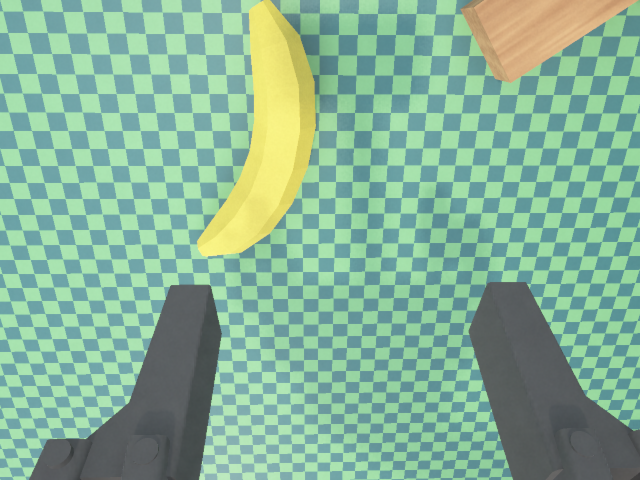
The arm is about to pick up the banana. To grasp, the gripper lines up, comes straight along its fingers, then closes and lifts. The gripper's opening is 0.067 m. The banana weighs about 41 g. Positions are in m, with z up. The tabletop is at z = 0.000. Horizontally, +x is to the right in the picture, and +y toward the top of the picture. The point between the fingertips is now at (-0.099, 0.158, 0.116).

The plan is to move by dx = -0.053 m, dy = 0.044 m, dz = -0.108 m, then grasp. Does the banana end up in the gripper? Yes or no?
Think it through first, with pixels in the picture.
Open fingertips: (126, 84) and (285, 84)
Their height above the table: 0.008 m
Way in: a finger hits the banana at (299, 130).
Answer: No

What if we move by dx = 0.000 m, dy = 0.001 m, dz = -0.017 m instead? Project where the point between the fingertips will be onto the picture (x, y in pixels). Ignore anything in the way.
(343, 274)

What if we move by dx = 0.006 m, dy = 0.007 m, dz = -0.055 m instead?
(351, 209)

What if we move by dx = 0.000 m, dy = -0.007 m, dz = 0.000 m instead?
(347, 332)

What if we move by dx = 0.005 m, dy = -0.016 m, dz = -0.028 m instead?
(354, 305)

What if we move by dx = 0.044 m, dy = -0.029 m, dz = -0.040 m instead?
(458, 315)

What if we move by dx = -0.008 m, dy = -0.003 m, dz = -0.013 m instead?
(314, 293)

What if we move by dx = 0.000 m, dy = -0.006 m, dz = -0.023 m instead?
(341, 286)

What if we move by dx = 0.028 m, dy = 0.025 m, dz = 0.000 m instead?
(469, 218)
